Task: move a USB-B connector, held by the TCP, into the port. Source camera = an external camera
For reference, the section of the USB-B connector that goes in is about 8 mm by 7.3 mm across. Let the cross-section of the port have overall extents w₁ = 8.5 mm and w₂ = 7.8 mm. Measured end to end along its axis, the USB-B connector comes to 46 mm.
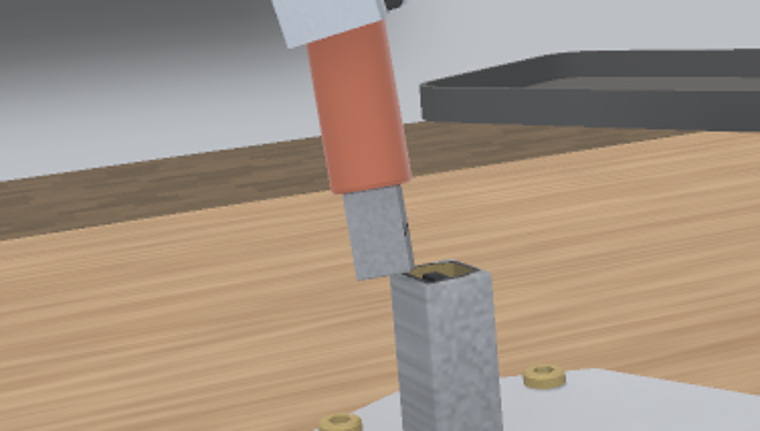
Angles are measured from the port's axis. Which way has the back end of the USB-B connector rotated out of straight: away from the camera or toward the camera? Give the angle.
Away from the camera, 10.1°
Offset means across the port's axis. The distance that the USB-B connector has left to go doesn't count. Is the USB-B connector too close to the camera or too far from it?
Too close
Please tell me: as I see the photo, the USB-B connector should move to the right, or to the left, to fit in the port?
To the right
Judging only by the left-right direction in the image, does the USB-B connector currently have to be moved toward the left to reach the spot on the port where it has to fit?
No
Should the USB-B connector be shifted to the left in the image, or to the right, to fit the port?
It should be shifted to the right.
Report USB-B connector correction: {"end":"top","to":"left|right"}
{"end":"top","to":"right"}
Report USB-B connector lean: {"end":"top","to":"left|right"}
{"end":"top","to":"left"}
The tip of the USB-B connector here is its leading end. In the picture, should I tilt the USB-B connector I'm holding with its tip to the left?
Yes
